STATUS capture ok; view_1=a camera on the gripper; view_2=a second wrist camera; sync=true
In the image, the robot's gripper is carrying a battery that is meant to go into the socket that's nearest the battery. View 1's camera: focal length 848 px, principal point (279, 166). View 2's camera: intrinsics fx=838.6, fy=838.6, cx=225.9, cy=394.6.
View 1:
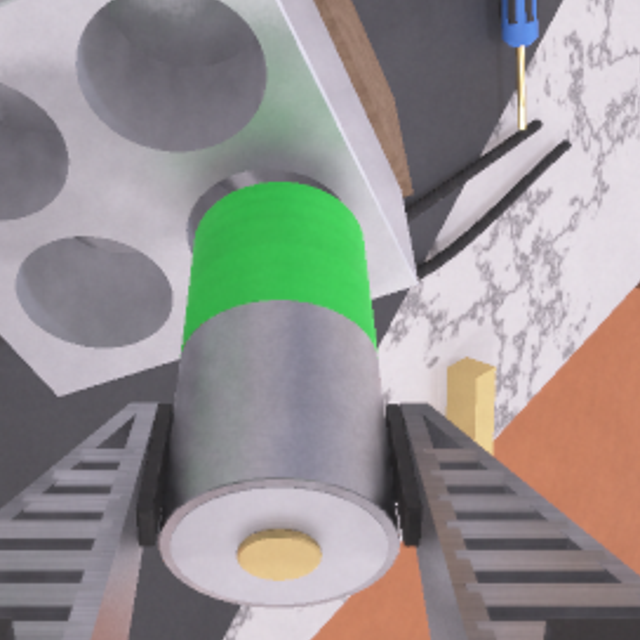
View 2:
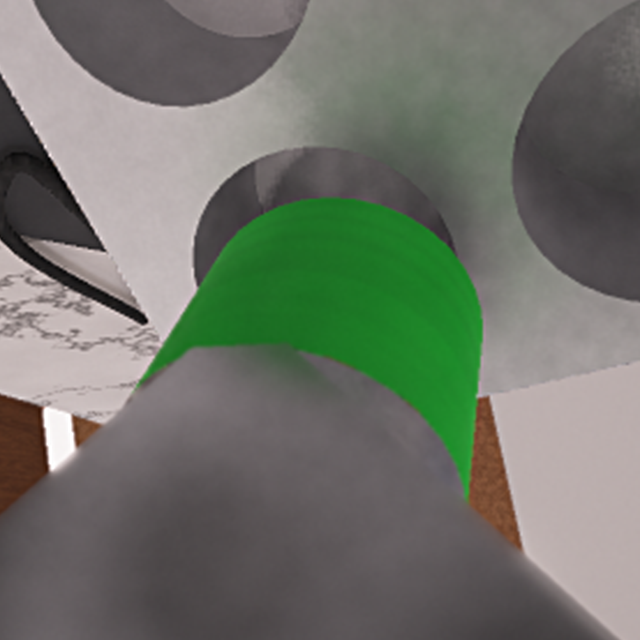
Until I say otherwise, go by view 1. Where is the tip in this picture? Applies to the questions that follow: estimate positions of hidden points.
(279, 247)
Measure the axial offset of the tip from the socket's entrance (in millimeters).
8
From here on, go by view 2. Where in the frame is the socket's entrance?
(320, 278)
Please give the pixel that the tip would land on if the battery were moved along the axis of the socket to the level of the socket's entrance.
(349, 294)
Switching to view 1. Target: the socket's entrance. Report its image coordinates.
(269, 235)
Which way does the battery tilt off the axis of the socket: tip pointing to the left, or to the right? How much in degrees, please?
0°
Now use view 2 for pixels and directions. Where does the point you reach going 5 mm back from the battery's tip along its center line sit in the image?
(330, 349)
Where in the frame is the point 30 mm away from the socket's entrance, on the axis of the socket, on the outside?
(260, 422)
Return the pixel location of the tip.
(338, 327)
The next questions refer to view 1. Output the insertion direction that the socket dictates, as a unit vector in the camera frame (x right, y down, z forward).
[0.00, -0.60, 0.80]
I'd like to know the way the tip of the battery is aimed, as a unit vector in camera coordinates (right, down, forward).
[0.00, -0.60, 0.80]
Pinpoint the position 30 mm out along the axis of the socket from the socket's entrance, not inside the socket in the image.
(267, 349)
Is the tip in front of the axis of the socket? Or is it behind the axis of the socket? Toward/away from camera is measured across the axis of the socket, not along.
in front
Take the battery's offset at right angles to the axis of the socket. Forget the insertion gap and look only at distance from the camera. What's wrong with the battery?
Too close to the camera.
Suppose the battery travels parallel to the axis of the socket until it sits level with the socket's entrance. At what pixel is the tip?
(279, 221)
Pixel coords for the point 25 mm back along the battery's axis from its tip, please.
(279, 347)
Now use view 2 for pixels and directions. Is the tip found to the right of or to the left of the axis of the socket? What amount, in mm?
4 mm right
